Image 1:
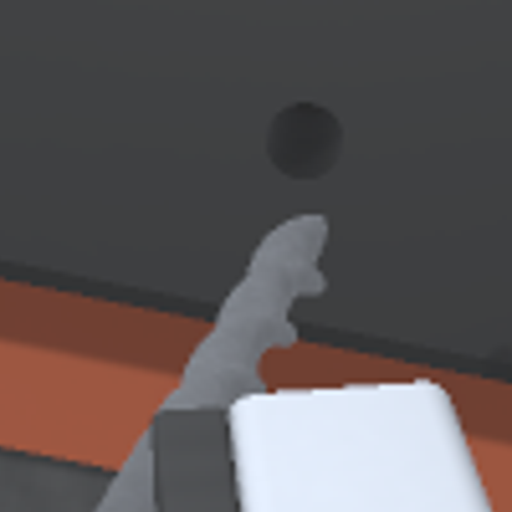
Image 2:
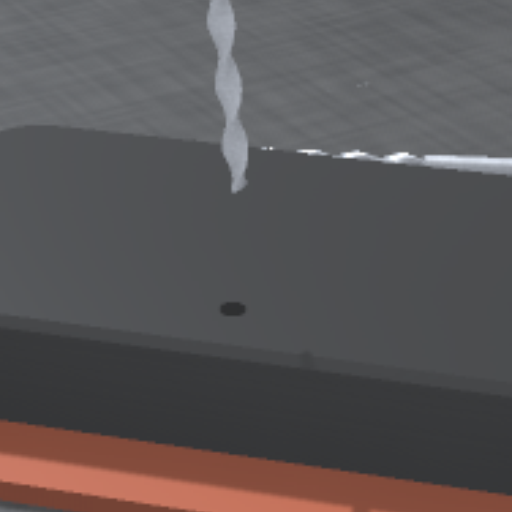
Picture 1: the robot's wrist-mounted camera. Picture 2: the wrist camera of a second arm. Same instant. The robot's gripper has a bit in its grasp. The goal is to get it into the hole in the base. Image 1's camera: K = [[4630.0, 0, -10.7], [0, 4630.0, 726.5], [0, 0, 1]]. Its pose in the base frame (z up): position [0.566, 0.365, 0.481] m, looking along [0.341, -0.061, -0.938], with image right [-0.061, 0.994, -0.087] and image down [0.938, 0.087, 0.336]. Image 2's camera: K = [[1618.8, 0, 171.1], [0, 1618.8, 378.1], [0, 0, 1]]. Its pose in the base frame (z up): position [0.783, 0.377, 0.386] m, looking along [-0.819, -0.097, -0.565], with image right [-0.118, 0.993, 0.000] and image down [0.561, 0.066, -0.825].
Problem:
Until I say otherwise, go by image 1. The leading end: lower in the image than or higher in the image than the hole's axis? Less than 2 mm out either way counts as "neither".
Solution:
neither

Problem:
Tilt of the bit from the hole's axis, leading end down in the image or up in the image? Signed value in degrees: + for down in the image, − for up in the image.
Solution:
-1

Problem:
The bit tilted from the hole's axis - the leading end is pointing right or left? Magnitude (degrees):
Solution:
Right, 7 degrees
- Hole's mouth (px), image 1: (304, 141)
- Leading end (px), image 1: (303, 246)
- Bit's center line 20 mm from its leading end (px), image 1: (225, 380)
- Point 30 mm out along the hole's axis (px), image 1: (286, 312)
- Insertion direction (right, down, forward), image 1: [0.09, -0.34, 0.94]
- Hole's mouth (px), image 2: (232, 309)
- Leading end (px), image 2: (239, 185)
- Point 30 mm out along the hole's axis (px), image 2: (238, 86)
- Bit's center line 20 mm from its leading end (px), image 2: (221, 27)
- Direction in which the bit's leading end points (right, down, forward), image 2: [0.12, 0.82, 0.57]
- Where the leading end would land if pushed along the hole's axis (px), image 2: (235, 311)
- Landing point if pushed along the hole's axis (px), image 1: (312, 152)

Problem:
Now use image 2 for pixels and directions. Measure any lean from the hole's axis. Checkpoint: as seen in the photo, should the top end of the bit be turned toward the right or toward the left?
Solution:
right

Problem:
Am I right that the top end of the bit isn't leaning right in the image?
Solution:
Yes
